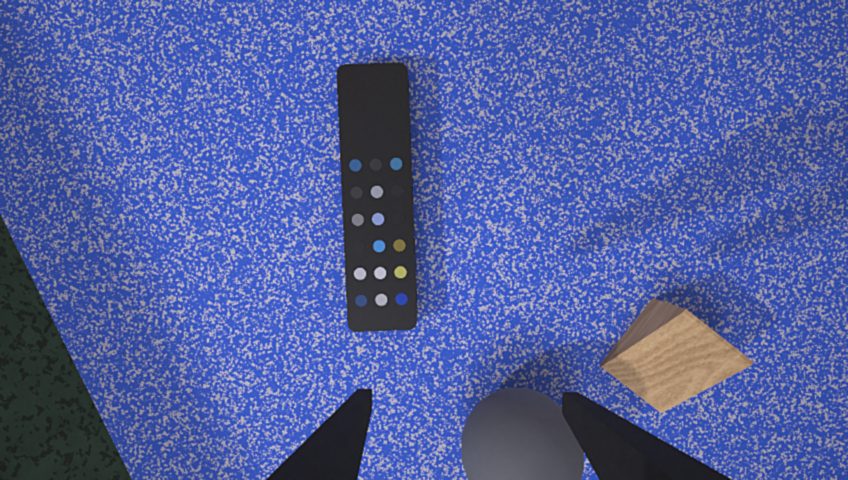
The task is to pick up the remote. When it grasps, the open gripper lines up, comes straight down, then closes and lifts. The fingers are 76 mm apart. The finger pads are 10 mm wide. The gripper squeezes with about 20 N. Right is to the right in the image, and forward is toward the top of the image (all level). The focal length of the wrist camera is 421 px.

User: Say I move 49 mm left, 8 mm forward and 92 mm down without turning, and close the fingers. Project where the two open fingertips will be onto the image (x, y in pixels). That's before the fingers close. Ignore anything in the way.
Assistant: (311, 324) and (434, 326)

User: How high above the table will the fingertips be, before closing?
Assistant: 8 mm

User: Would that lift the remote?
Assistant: Yes
